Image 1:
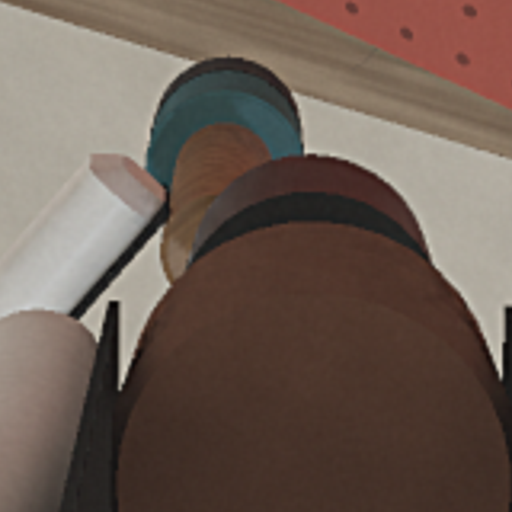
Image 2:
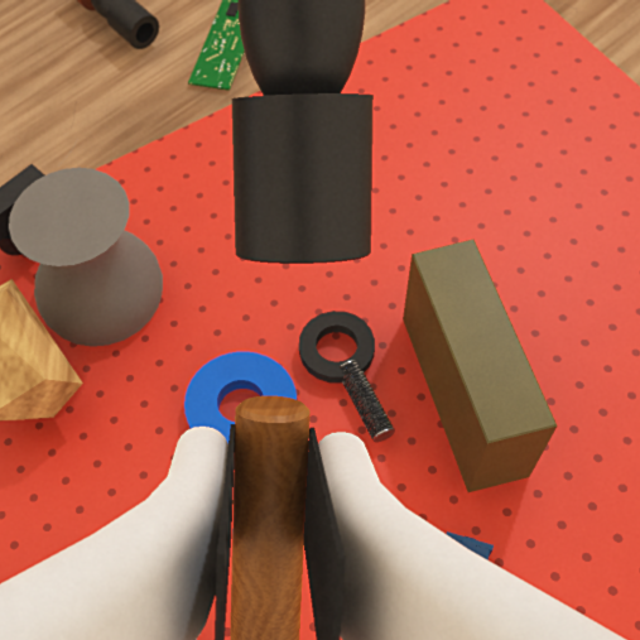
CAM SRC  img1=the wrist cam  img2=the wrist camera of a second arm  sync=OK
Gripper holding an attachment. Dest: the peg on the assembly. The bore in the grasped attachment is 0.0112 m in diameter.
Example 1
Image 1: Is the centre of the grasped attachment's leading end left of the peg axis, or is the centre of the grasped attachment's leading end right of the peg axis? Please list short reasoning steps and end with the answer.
Leading end at (309, 272), peg at (218, 254)
Gap along the axis ≈ 20.0 mm
Pushed straight on, it lands at (303, 222)
Its miss has a component of 84.6 px right
Scale that way ≈ 11.43 px/mm
Offset = 84.6 / 11.43 = 7.4 mm
Answer: right

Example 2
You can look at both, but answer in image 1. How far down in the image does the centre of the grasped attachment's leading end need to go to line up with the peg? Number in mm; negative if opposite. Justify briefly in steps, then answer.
Leading end at (309, 272), peg at (218, 254)
Gap along the axis ≈ 20.0 mm
Pushed straight on, it lands at (303, 222)
Its miss has a component of 31.7 px up in the image
Scale that way ≈ 11.19 px/mm
Offset = 31.7 / 11.19 = 2.8 mm
Answer: 2.8

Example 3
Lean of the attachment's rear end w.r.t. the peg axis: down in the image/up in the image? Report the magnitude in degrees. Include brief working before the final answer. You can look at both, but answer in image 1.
Leading end at (309, 272)
50 mm back along its center line: (312, 428)
If it were straight, that would be at (331, 467)
The difference has a component of 38.3 px up in the image
At about 16.95 px/mm, that's 38.3 / 16.95 = 2.3 mm
Its rear end leans asin(2.3 / 50) = 3° that way, so its leading end points down in the image
Answer: 3 degrees up

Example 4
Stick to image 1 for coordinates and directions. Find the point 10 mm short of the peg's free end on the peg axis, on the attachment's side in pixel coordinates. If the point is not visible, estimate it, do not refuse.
(217, 279)

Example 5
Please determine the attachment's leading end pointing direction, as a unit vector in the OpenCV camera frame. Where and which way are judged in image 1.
[0.02, -0.15, 0.99]

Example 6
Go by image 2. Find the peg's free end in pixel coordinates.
(272, 405)

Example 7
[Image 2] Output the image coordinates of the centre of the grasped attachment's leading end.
(302, 254)

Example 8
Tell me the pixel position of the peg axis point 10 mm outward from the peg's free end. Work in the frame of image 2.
(275, 335)

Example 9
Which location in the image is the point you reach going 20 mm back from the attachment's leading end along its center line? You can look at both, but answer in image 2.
(302, 105)

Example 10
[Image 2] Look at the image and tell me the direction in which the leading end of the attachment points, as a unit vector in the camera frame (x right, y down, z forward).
[0.02, 0.97, 0.25]

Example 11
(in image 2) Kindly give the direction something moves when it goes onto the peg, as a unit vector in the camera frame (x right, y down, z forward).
[-0.02, 0.96, 0.27]

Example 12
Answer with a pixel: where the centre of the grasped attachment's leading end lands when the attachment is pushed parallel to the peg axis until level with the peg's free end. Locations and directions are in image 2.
(297, 391)
